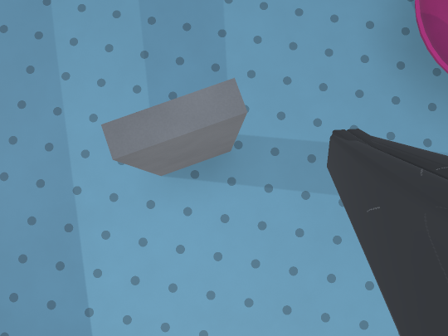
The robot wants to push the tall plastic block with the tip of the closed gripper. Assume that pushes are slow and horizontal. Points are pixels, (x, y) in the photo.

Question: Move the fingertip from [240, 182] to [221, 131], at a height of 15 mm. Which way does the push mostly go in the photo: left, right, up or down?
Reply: up

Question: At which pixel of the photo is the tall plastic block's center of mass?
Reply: [186, 142]

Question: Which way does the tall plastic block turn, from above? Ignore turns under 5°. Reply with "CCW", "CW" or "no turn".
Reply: CCW
